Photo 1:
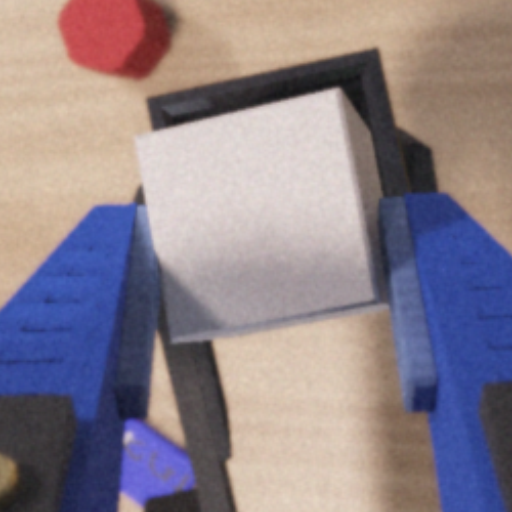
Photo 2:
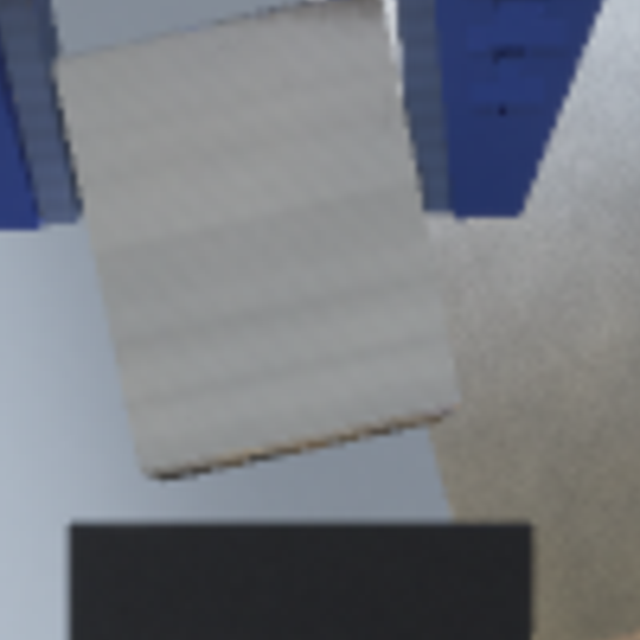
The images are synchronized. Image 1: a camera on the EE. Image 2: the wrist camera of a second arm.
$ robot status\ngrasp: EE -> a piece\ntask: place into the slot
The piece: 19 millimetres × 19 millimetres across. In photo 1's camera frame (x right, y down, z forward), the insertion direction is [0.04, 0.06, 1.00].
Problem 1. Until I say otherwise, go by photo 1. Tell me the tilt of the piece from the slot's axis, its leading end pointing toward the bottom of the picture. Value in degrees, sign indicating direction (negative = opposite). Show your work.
Leading end at (301, 237)
20 mm back along its center line: (263, 221)
If it were straight, that would be at (307, 209)
The difference has a component of 10.9 px toward the bottom of the picture
At about 10.91 px/mm, that's 10.9 / 10.91 = 1.0 mm
Its rear end leans asin(1.0 / 20) = 3° that way, so its leading end points toward the top of the picture
So: -3
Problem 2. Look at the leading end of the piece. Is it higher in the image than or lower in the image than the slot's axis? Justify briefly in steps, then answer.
Leading end at (301, 237), slot at (286, 187)
Gap along the axis ≈ 4.4 mm
Pushed straight in, it lands at (300, 242)
Its miss has a component of 55.1 px toward the bottom of the picture
Scale that way ≈ 8.72 px/mm
Offset = 55.1 / 8.72 = 6.3 mm
So: lower
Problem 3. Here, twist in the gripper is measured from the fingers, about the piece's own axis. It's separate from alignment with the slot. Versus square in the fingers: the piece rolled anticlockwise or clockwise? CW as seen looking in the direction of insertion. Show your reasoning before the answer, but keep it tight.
Across its leading end, its midline runs from (286, 156) to (316, 318)
Square in the fingers, that would run from (299, 154) to (304, 319)
So it's rolled about 9° anticlockwise
So: anticlockwise
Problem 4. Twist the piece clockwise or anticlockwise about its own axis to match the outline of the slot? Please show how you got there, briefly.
Across its leading end, its midline runs from (286, 156) to (316, 318)
Matched to the slot, that would run from (284, 157) to (319, 318)
So it's rolled about 2° clockwise
So: anticlockwise
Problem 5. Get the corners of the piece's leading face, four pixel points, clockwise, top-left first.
(208, 174), (367, 138), (399, 303), (237, 333)
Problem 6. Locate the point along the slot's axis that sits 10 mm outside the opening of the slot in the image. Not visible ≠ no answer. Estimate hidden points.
(287, 170)
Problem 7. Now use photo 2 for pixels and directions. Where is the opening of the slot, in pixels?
(293, 523)
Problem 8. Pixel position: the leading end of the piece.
(300, 449)
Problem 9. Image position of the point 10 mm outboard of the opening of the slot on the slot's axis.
(293, 364)
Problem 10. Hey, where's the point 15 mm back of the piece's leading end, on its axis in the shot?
(250, 203)
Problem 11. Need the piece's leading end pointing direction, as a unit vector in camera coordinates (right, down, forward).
[0.21, 0.97, 0.14]
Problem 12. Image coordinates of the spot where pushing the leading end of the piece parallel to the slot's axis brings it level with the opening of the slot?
(300, 521)
